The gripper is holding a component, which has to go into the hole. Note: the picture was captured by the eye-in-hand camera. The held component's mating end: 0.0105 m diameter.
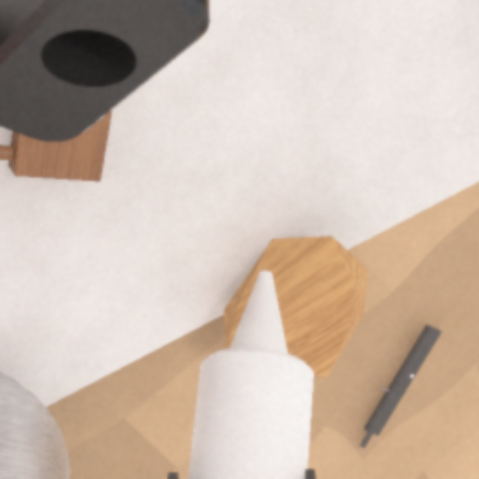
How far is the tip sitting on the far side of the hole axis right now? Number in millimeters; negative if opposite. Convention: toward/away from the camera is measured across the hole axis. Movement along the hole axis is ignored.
+35.1

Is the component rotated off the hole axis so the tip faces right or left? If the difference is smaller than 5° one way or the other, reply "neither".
right

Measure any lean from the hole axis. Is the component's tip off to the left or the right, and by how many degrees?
The right, 7°

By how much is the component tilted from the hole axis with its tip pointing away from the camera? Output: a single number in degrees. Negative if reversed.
0

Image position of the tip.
[265, 273]

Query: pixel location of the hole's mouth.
[89, 59]

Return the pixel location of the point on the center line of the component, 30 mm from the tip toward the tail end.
[250, 449]

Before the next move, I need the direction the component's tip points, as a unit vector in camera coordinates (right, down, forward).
[0.08, -0.92, 0.39]

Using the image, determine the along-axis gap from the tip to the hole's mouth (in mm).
16.9 mm

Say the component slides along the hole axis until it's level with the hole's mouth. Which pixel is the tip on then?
[262, 184]

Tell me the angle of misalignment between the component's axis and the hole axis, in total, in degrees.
7°
